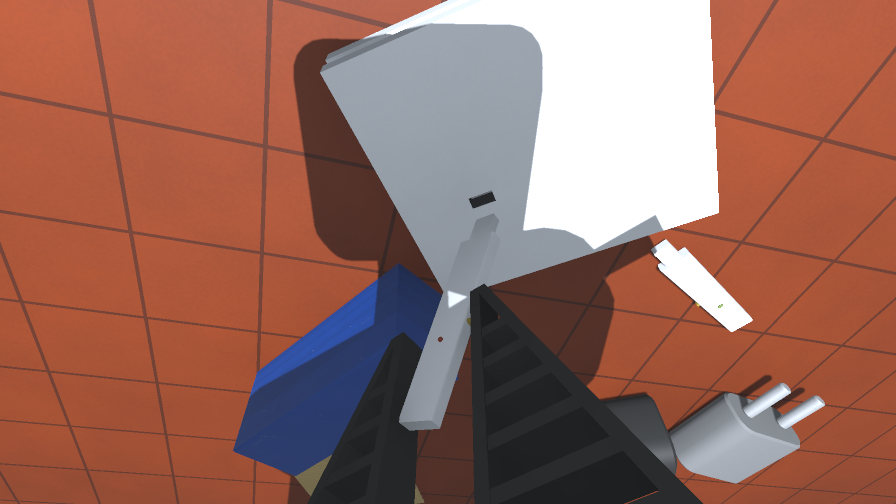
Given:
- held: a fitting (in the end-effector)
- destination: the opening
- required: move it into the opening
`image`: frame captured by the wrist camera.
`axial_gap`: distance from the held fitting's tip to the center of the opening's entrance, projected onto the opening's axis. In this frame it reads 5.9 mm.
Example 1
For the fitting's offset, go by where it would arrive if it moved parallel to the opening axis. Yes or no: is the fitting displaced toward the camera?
No

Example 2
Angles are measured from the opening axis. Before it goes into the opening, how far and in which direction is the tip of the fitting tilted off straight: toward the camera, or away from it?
4° toward the camera

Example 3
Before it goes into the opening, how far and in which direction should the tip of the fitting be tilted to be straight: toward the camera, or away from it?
4° away from the camera

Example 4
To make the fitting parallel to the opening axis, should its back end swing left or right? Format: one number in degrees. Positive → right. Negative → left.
20

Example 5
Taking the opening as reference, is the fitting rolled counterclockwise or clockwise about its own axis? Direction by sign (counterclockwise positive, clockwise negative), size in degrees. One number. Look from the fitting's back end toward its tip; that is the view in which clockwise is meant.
15

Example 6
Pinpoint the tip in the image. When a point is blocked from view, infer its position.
(487,219)

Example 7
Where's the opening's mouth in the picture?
(482,199)

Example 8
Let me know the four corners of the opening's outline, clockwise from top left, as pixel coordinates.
(468,198), (491,190), (495,200), (473,208)

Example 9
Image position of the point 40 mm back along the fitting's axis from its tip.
(435,373)

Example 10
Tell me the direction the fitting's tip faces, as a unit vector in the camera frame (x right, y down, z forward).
[0.28, -0.70, 0.65]

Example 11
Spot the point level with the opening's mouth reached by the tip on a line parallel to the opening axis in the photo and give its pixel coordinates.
(484,205)

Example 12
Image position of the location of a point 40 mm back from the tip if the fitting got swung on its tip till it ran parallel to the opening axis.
(515,362)

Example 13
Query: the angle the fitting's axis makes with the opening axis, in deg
21°
